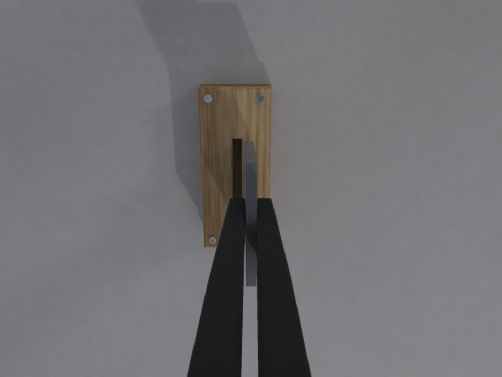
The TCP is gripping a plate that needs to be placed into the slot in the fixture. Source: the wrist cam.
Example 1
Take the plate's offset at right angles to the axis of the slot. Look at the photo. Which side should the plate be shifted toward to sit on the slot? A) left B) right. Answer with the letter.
A
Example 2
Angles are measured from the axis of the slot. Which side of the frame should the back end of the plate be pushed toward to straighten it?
Left
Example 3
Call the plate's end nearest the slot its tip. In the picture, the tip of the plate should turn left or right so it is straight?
right
